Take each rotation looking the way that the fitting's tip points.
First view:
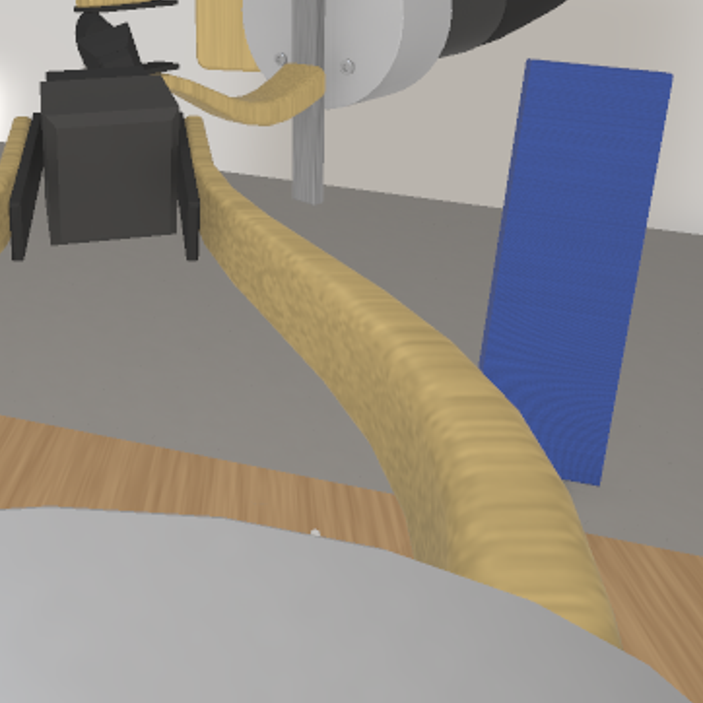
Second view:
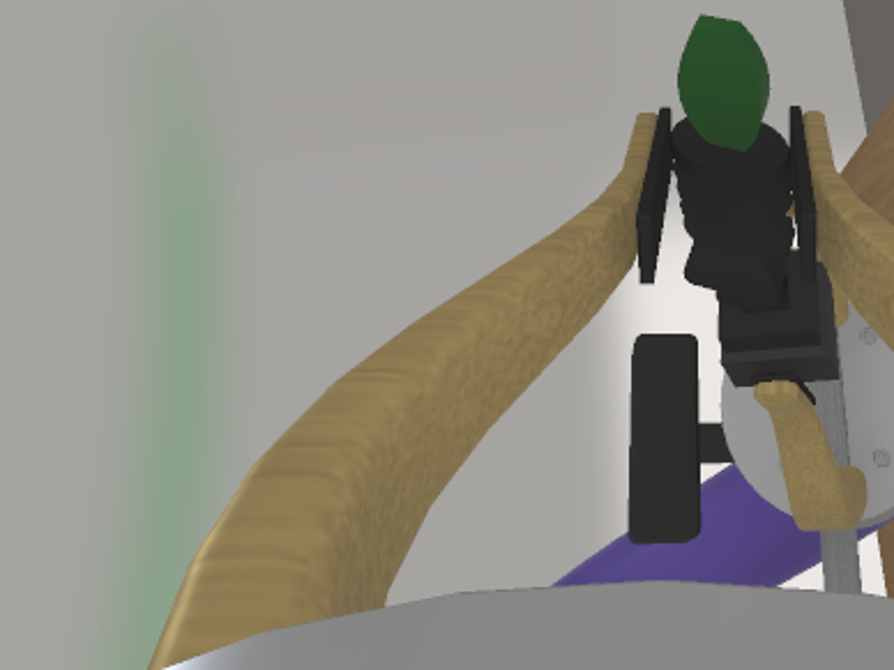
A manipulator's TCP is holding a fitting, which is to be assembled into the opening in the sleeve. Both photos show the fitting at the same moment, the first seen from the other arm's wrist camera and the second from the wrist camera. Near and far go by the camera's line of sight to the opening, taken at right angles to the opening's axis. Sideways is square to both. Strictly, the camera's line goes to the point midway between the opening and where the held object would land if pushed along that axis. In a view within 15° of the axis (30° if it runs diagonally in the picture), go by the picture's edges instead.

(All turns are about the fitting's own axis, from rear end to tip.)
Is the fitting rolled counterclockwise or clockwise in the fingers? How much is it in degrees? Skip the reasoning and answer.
Clockwise, 16°

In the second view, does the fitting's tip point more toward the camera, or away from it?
Away

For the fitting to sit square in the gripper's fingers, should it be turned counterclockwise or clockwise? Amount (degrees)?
Counterclockwise, 16°
